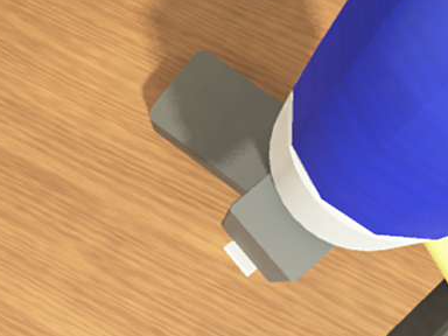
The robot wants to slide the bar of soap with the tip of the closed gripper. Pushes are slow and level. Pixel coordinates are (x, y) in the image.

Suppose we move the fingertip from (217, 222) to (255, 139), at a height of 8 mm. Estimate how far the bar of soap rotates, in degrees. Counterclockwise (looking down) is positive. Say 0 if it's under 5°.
28
